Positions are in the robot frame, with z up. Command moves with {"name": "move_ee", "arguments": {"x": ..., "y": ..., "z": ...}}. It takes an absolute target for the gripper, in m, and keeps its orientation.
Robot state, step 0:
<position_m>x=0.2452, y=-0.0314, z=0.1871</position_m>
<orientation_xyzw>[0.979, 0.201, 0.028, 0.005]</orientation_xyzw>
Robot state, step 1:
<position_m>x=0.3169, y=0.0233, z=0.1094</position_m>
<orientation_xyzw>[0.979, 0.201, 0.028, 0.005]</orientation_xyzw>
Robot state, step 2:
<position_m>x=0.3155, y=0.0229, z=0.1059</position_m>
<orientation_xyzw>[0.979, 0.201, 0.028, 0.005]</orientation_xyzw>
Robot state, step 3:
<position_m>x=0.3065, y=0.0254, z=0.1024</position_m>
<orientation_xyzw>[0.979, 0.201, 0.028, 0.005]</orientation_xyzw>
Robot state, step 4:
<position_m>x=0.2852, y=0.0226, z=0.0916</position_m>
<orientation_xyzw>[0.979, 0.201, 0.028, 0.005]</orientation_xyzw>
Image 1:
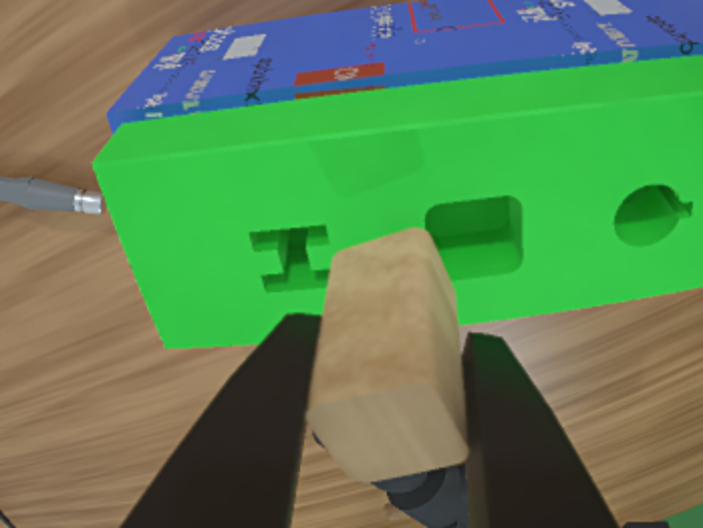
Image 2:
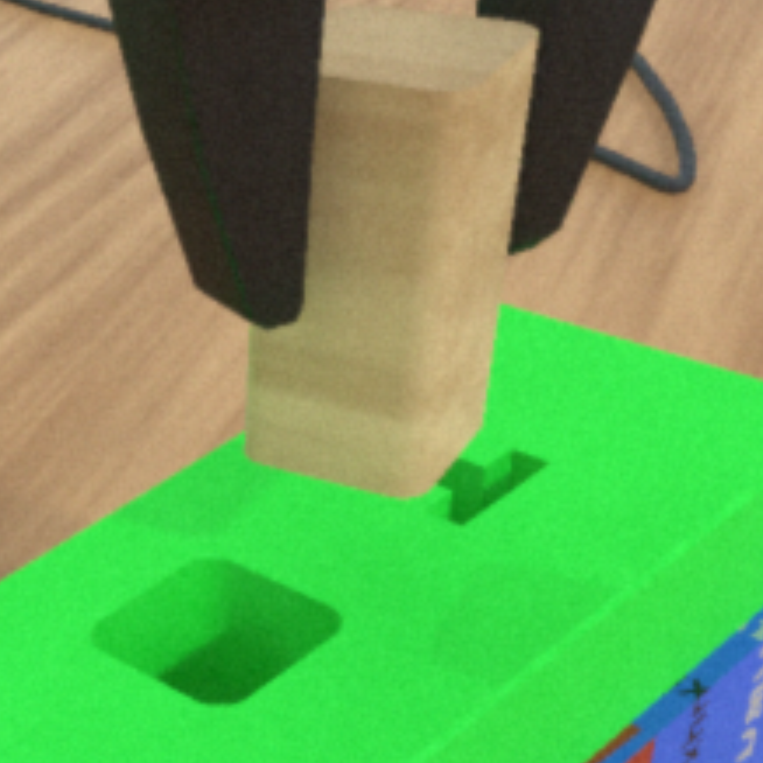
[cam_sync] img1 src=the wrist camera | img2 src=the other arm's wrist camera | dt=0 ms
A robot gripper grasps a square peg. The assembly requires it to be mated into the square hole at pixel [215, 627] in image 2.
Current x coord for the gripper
0.2852
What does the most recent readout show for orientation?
[0.979, 0.201, 0.028, 0.005]
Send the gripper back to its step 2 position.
{"name": "move_ee", "arguments": {"x": 0.3155, "y": 0.0229, "z": 0.1059}}
